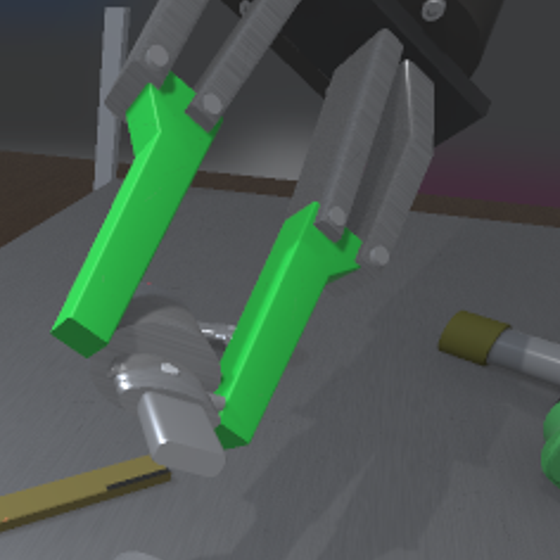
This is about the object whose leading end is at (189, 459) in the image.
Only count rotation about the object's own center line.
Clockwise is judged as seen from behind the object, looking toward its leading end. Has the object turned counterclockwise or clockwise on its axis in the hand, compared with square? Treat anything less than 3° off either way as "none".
clockwise
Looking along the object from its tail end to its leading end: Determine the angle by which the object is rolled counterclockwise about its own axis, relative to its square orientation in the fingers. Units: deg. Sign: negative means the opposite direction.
-17
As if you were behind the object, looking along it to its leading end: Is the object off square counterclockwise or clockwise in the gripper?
clockwise
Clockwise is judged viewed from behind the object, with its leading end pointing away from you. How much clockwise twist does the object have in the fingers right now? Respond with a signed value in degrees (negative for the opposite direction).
+17
